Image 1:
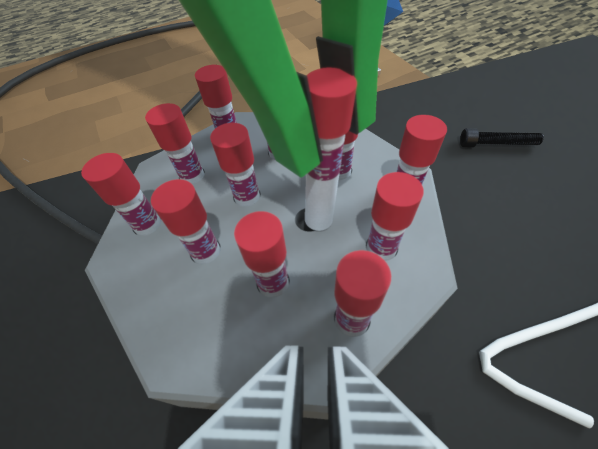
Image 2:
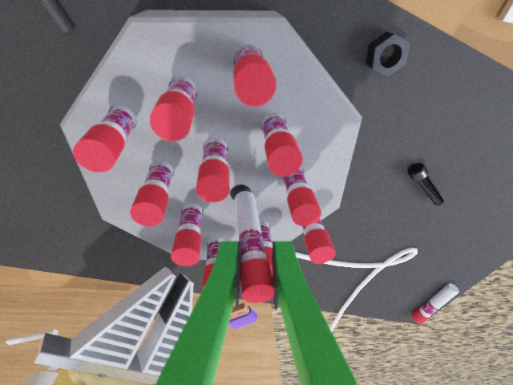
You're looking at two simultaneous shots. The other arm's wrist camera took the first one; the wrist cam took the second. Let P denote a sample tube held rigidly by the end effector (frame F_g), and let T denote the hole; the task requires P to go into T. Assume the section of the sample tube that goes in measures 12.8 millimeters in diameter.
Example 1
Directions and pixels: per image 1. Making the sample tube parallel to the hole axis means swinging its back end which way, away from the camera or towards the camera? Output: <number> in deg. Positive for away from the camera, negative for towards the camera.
0
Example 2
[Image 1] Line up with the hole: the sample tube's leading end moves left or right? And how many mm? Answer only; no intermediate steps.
Left, 4.2 mm
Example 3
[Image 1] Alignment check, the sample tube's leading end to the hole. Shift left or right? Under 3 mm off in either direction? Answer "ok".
Left
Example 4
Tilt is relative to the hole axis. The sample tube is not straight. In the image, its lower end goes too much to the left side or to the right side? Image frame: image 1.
left
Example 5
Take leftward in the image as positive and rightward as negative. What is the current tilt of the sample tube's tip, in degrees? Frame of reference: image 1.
3°
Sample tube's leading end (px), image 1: [318, 220]
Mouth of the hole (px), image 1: [309, 219]
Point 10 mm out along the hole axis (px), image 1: [309, 206]
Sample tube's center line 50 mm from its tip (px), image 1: [326, 133]
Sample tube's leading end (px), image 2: [244, 197]
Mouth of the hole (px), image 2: [240, 193]
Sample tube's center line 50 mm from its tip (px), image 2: [253, 261]
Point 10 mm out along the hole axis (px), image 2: [241, 203]
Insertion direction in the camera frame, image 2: [-0.08, -0.61, 0.79]
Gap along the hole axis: 0.5 mm
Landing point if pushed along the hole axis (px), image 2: [244, 197]
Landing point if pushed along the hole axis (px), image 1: [318, 221]
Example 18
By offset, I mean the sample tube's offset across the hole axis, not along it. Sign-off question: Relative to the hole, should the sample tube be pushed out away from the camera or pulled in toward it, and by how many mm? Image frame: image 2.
In toward the camera, 3.6 mm
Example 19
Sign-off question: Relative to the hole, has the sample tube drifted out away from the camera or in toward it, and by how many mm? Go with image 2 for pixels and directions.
Out away from the camera, 3.6 mm
